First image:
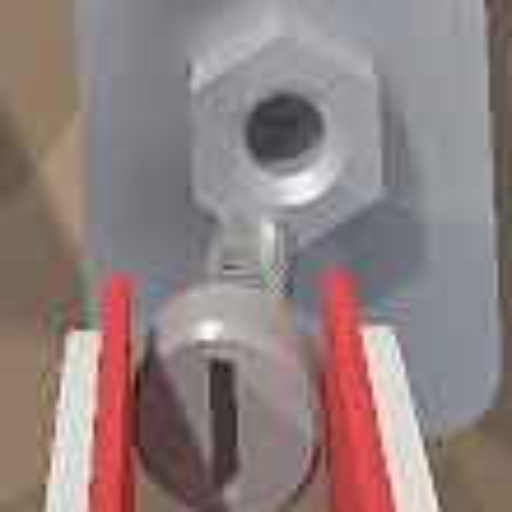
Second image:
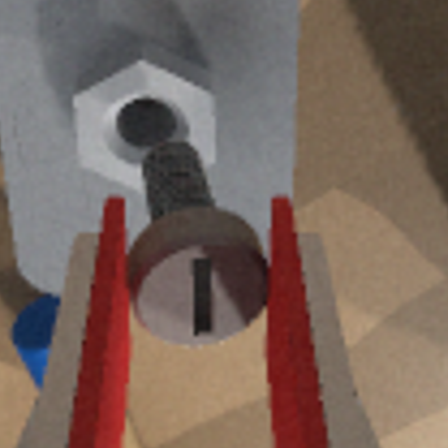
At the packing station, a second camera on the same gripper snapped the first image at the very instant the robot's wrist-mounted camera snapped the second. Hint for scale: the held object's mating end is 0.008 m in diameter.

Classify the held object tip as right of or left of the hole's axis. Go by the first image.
Left
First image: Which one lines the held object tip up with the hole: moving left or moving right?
Right
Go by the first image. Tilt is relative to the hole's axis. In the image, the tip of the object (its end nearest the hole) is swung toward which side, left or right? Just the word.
right
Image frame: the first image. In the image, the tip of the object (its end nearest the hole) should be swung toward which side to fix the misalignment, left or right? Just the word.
left
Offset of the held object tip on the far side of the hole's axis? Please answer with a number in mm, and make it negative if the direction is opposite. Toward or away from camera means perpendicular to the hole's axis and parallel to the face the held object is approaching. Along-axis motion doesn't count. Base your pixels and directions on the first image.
2.1
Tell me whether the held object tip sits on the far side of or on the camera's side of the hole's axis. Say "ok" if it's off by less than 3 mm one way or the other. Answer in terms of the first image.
ok
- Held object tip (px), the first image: x=255, y=239
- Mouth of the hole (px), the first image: x=286, y=144
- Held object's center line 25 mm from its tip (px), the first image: x=224, y=425
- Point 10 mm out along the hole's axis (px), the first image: x=295, y=197
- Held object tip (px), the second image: x=172, y=165
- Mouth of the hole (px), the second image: x=145, y=130
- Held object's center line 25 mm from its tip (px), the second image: x=202, y=294
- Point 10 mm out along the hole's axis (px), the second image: x=141, y=170
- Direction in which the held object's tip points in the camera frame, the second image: [-0.15, -0.49, 0.86]
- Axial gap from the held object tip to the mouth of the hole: 12.4 mm
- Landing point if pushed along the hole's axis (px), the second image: x=174, y=114
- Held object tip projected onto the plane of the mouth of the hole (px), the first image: x=248, y=170
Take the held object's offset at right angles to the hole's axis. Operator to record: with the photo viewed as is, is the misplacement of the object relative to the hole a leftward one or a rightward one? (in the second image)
Rightward
